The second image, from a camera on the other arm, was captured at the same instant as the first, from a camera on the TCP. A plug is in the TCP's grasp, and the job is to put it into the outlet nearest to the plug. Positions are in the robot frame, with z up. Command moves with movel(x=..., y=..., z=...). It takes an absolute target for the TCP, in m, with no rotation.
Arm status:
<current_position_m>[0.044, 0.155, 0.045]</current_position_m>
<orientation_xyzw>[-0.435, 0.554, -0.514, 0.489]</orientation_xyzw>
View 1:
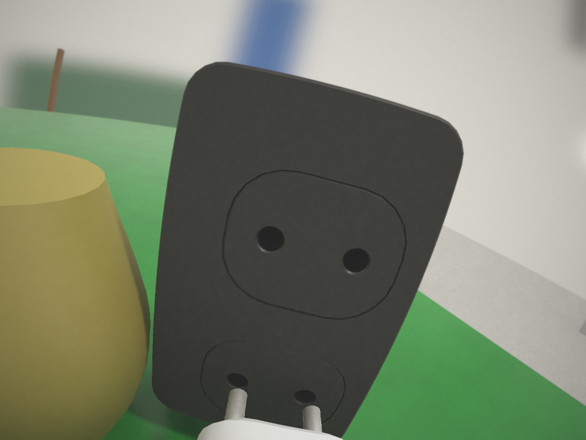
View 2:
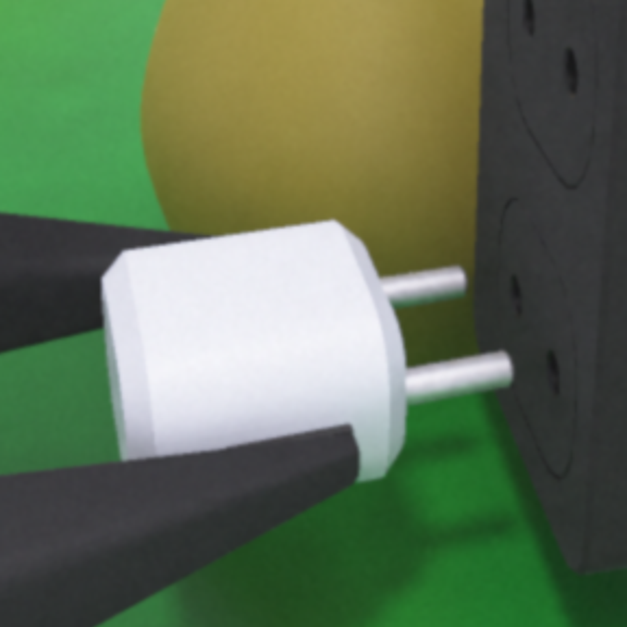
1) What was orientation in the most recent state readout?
[-0.435, 0.554, -0.514, 0.489]

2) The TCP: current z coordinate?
0.045
